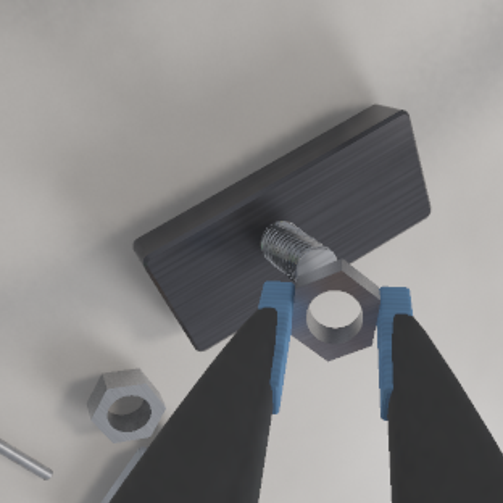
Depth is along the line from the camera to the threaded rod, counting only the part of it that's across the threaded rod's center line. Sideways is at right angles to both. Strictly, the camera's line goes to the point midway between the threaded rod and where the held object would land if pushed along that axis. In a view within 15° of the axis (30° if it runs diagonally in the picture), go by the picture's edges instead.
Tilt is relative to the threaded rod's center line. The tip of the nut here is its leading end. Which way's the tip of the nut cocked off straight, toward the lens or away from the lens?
Away

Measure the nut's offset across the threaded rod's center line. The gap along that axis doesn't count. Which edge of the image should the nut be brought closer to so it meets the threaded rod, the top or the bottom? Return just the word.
top

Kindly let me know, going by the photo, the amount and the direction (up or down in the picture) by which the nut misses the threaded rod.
Down, 3 mm

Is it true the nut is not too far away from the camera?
No

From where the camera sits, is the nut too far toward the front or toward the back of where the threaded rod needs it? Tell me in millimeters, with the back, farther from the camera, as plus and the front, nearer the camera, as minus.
+5 mm

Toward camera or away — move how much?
5 mm toward the camera.
